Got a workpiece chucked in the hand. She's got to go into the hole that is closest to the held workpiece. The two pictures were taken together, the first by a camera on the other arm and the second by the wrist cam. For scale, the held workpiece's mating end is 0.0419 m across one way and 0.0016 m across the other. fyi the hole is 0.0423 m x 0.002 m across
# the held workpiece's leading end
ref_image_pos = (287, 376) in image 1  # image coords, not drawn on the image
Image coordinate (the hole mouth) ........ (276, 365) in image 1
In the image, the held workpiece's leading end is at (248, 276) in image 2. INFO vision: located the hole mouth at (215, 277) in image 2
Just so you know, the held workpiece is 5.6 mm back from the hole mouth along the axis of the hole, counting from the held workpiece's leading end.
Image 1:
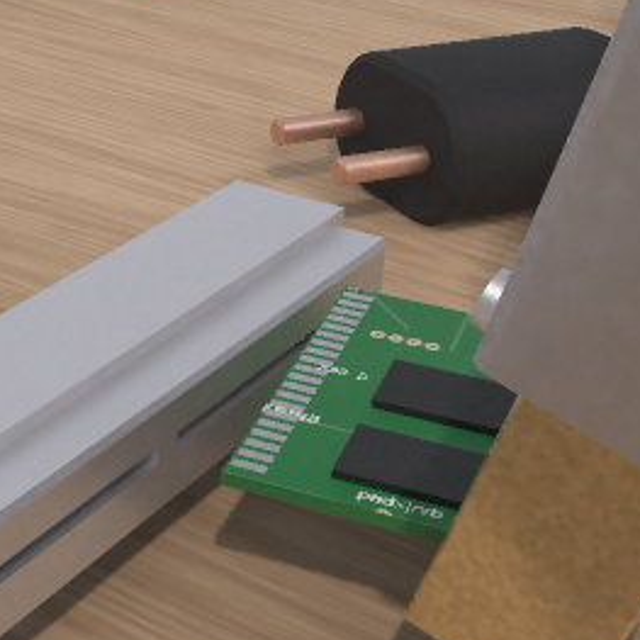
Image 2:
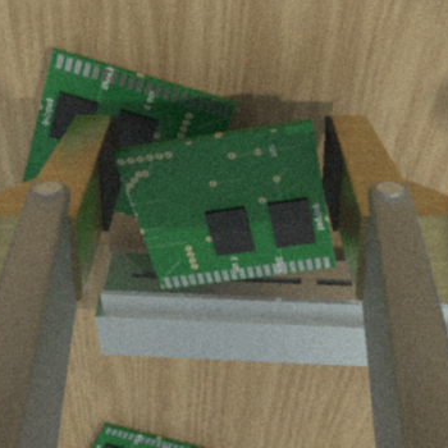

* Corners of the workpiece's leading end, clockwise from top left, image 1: (343, 286), (342, 298), (220, 483), (221, 469)
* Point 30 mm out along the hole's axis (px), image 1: (529, 446)
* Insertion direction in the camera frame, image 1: [-0.81, -0.29, 0.50]
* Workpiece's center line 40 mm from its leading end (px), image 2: (214, 148)
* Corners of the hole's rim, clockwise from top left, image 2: (131, 271), (301, 277), (301, 284), (129, 277)
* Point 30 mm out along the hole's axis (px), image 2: (214, 189)
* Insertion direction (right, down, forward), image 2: [0.00, 0.76, 0.65]
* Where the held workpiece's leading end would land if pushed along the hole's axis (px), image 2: (247, 291)
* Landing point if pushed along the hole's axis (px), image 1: (242, 361)
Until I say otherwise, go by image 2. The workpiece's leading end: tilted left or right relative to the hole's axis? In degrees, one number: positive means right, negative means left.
11
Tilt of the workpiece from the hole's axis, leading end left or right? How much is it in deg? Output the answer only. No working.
Right, 11 degrees
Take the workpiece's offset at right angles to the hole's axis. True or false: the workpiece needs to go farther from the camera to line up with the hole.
True
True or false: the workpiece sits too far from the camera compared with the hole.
False
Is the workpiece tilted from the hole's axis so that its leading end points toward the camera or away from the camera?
Toward
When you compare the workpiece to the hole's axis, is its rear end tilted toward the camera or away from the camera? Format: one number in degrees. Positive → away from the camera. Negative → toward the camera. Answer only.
2
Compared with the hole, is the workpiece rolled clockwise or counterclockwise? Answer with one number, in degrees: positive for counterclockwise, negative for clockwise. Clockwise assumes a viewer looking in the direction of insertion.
3
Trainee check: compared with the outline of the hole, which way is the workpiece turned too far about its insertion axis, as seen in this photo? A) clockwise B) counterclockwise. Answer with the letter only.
B
